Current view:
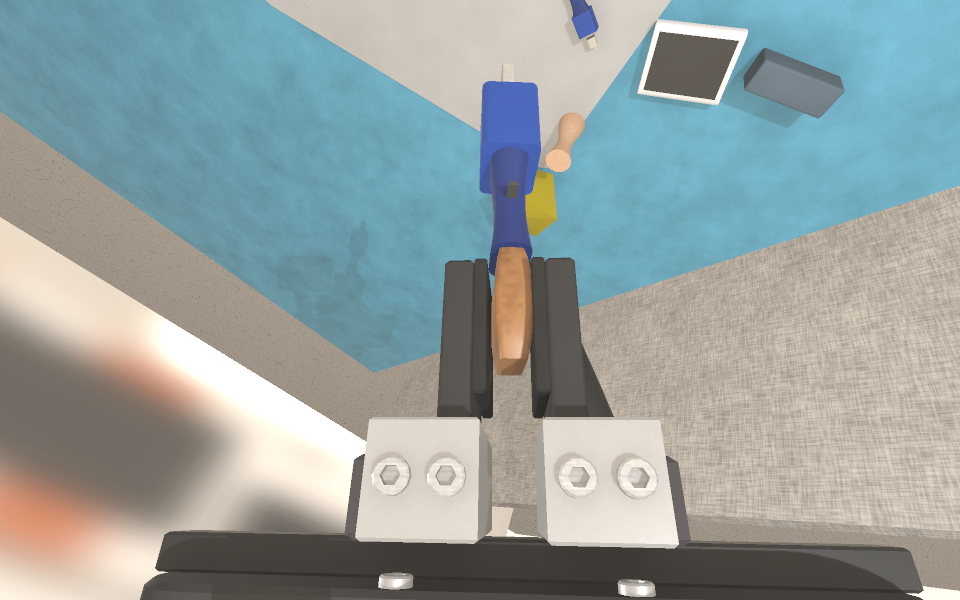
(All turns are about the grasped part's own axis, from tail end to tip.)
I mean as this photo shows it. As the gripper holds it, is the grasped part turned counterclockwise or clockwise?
clockwise

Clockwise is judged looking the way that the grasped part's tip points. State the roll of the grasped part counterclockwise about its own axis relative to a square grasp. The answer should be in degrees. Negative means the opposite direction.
-6.2

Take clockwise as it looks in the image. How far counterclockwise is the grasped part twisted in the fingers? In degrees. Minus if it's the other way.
-6.2

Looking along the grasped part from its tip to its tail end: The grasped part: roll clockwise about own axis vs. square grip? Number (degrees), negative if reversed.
-6.2

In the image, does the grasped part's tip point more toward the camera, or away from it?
away
